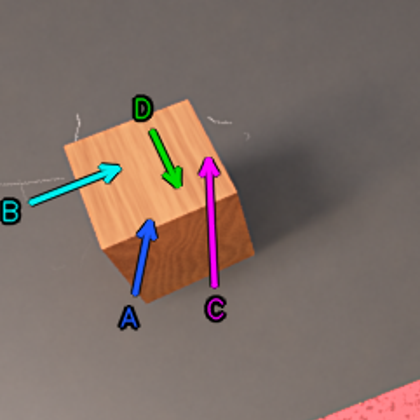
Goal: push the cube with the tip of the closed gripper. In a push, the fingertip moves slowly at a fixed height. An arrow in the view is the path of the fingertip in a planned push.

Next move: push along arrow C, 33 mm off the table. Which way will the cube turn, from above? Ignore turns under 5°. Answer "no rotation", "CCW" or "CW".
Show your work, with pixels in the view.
The push goes from (214, 285) to (208, 160).
In the view, it goes mostly up.
The center of mass is at (166, 204). Projected to the push's height, it's at (159, 191).
The push's line passes right of the center of mass.
Pushing up, right of the center of mass, turns it counterclockwise.
Answer: CCW
